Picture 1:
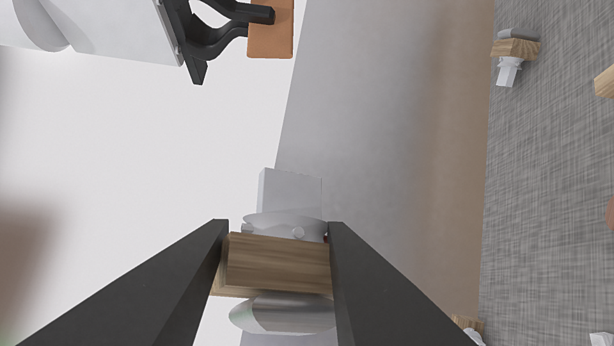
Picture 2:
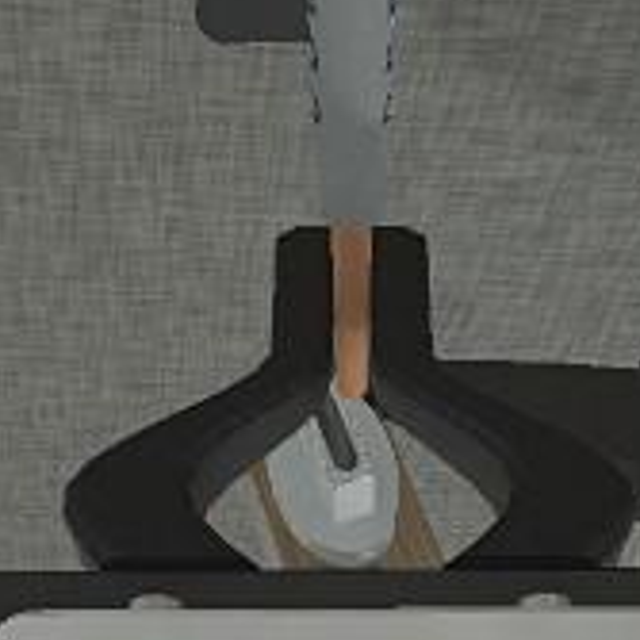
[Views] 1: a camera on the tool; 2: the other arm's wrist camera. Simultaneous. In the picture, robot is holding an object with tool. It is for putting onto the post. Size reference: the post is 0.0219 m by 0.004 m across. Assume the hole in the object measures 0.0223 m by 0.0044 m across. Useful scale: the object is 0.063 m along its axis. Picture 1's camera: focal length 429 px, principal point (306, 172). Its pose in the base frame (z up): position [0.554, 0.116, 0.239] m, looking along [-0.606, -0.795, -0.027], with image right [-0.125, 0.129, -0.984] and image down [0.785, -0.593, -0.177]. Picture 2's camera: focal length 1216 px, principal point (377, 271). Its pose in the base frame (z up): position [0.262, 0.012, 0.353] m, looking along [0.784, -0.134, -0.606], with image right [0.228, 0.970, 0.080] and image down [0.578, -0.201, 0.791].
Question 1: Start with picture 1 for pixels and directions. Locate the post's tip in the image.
(269, 55)
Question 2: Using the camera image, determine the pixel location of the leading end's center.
(290, 175)
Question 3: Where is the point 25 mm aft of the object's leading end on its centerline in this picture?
(288, 232)
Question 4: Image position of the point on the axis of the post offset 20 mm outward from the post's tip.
(267, 91)
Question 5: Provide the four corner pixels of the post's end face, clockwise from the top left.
(246, 52), (292, 53), (292, 59), (247, 58)
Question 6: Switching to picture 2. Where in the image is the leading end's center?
(328, 416)
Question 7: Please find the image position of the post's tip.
(351, 322)
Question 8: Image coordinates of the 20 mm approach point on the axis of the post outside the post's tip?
(351, 384)
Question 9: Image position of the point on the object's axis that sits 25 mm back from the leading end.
(331, 467)
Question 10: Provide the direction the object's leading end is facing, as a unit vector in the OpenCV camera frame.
[0.01, -0.50, -0.86]
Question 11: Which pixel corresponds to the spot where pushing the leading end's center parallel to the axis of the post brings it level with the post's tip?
(321, 250)
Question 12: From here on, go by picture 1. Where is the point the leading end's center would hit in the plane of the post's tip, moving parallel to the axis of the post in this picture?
(293, 61)
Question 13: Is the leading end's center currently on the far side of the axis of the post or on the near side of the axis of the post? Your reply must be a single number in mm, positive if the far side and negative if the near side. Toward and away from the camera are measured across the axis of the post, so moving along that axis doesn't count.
+3.6
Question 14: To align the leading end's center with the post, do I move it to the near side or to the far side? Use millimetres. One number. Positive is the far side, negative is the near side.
-3.6
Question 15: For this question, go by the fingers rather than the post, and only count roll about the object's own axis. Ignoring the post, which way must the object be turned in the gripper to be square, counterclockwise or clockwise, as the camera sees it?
It must be turned counterclockwise in the gripper.
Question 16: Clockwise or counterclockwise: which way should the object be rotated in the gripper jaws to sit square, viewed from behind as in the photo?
Counterclockwise
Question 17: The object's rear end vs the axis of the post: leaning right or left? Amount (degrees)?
Left, 1°
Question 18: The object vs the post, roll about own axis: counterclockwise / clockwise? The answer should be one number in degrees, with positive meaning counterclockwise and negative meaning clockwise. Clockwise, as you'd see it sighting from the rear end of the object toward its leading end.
-21
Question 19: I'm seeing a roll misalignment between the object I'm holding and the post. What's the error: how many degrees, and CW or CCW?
21° CW
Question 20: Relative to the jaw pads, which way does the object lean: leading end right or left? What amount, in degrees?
0°
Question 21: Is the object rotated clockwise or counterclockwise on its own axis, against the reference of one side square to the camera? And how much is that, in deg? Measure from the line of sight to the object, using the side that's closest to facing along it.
Clockwise, 20°
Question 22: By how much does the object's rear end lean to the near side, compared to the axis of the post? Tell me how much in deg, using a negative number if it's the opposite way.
0
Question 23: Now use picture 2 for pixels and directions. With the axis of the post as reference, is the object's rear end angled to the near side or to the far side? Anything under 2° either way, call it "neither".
neither
